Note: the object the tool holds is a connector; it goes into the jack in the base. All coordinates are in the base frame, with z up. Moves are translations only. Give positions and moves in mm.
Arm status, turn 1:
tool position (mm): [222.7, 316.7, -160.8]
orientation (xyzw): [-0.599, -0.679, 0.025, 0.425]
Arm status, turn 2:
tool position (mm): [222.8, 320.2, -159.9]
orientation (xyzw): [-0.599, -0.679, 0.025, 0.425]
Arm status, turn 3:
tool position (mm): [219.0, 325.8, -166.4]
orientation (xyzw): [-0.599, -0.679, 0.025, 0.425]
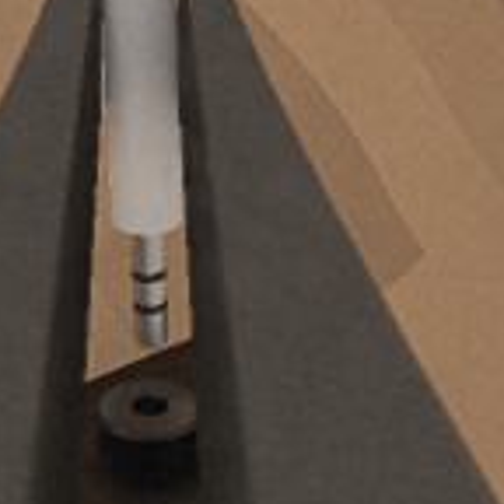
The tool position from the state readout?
[219.0, 325.8, -166.4]

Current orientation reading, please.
[-0.599, -0.679, 0.025, 0.425]

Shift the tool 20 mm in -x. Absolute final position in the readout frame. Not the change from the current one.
[199.0, 325.8, -166.4]

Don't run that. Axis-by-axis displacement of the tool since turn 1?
[-3.7, 9.1, -5.6]
